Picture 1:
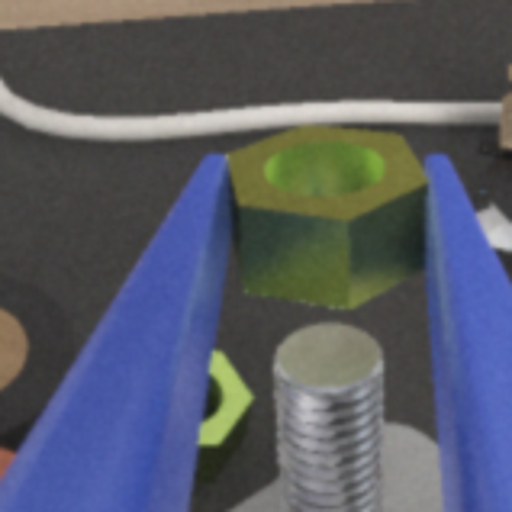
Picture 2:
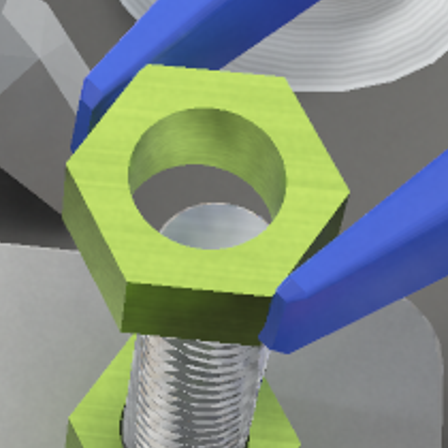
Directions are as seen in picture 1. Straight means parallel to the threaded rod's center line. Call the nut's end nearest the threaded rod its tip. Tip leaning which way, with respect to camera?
Toward the camera.
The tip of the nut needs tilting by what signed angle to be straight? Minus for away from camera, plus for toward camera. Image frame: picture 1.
-1.9°
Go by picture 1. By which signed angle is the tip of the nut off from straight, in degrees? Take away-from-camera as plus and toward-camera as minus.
-1.9°
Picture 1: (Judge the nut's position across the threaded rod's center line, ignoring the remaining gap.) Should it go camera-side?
Yes.
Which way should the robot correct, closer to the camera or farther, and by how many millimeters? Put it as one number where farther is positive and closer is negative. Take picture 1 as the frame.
-5.1 mm
